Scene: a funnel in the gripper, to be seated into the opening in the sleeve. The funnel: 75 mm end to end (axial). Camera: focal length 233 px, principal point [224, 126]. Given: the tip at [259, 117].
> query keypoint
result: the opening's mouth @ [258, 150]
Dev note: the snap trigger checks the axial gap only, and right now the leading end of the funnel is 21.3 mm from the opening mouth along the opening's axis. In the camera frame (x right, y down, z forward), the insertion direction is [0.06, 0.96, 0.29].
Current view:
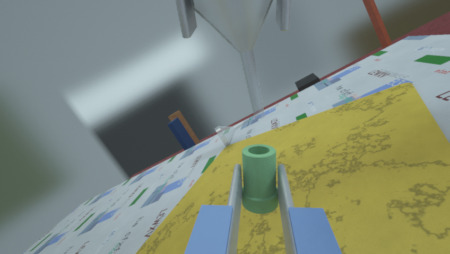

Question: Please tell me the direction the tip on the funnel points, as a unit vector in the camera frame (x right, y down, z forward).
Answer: [0.24, 0.93, 0.29]
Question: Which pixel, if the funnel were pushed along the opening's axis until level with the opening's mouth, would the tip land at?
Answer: [260, 151]
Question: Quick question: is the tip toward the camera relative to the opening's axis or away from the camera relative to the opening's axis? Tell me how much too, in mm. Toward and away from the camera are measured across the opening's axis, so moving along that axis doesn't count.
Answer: toward, 1.6 mm
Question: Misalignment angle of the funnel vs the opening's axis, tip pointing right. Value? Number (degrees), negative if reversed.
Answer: 9.8
